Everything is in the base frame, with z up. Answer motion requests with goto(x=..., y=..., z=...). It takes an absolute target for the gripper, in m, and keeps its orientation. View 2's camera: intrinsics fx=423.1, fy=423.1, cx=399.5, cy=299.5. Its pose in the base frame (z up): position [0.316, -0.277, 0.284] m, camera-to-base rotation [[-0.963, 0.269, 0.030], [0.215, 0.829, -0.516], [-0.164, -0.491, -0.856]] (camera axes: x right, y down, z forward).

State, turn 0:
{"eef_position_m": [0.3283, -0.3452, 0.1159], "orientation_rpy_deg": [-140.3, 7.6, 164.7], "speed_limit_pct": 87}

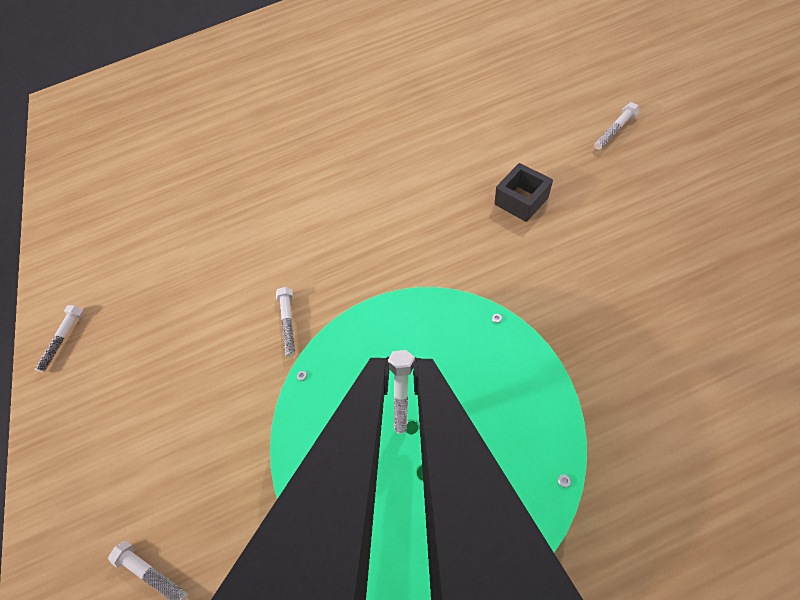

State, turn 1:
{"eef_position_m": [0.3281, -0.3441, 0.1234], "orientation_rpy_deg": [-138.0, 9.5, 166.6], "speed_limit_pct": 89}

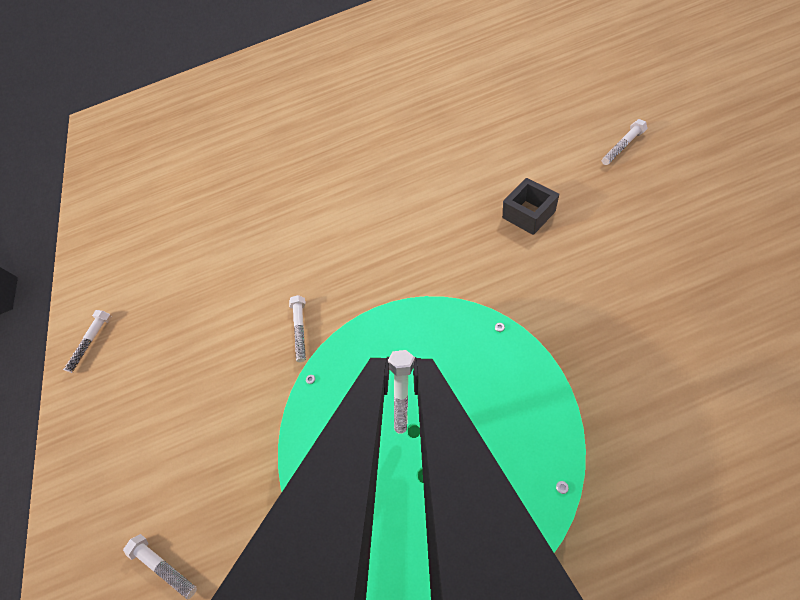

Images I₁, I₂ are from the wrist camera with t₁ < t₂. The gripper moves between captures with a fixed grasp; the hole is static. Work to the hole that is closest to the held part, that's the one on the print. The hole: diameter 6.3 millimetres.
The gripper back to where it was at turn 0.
goto(x=0.3283, y=-0.3452, z=0.1159)
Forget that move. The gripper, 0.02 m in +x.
goto(x=0.3481, y=-0.3441, z=0.1234)
